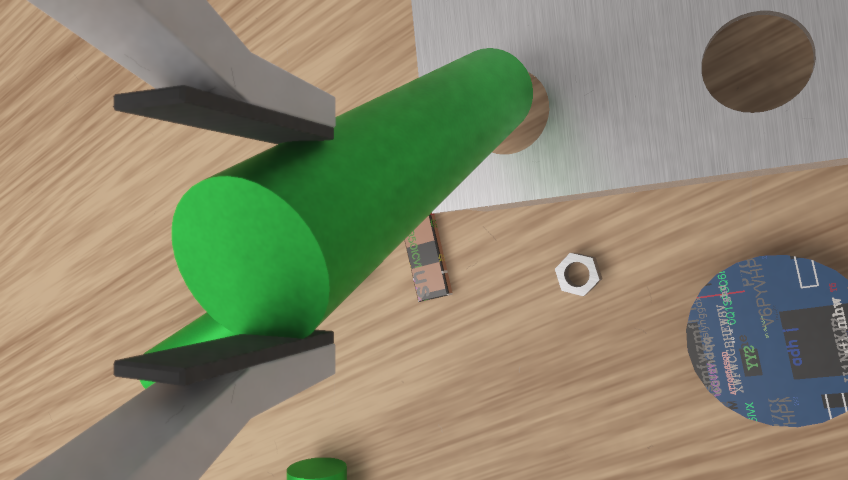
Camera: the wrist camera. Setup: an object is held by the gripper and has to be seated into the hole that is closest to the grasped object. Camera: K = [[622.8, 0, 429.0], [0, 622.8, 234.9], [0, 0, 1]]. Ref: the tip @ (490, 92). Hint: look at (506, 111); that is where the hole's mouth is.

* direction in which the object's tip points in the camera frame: [0.37, -0.39, 0.84]
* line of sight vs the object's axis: 20°
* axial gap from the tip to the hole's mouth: 18 mm
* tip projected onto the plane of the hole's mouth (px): (506, 103)
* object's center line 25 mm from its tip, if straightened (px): (462, 75)
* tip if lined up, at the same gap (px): (490, 101)
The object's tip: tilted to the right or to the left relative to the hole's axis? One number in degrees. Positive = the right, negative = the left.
-1
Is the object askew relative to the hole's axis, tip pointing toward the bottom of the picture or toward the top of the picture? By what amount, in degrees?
23° up
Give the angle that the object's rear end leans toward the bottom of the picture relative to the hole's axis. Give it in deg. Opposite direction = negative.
23
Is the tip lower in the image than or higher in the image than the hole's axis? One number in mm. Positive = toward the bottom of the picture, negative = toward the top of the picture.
-3
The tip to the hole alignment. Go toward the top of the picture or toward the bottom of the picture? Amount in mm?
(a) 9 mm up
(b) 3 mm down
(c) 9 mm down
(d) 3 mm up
b
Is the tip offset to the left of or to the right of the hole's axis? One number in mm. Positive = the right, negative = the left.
0
